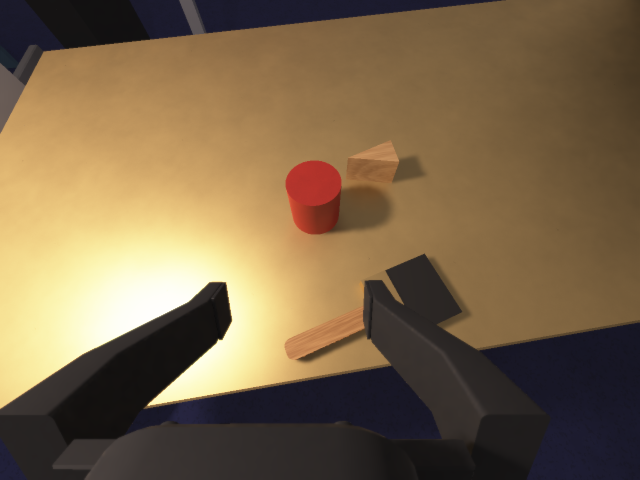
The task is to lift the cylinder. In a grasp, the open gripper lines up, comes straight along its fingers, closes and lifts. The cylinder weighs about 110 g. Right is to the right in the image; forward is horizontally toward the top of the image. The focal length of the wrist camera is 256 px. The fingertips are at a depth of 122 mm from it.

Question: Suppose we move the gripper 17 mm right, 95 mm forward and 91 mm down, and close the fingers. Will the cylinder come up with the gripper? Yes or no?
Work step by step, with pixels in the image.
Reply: Open fingertips: (294, 221) and (361, 220)
Their height above the table: 37 mm
Way in: clear.
The fingers overlap it by 5 mm from their tips.
They only catch its edge, so the first finger pushes it aside.
Answer: No

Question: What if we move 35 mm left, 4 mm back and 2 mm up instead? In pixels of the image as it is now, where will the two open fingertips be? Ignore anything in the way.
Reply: (152, 310) and (289, 309)

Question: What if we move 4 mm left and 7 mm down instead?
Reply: (226, 304) and (353, 303)

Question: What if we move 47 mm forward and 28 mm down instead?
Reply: (255, 238) and (352, 237)

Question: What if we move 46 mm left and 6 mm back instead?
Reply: (131, 314) and (266, 313)
